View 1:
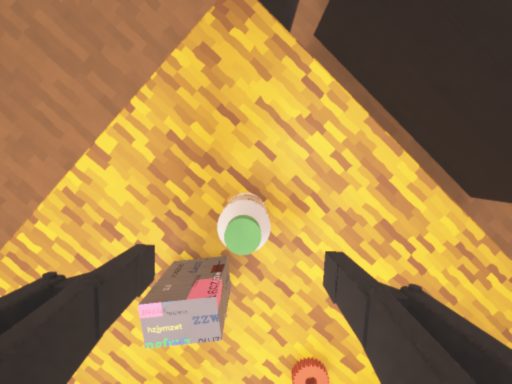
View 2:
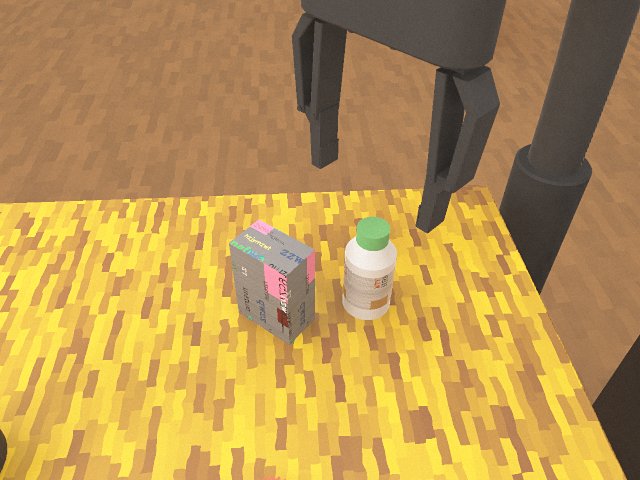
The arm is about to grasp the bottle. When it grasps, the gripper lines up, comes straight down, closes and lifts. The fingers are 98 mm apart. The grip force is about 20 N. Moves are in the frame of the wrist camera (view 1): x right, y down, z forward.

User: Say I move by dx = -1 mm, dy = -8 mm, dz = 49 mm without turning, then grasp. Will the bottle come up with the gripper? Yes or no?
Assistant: Yes

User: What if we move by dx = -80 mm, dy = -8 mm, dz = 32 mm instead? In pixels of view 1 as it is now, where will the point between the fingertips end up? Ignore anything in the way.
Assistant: (129, 240)

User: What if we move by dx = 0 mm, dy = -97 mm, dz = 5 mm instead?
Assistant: (240, 102)

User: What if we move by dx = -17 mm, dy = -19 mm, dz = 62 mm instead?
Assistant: (224, 220)

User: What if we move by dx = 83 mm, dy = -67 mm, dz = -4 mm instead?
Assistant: (385, 147)
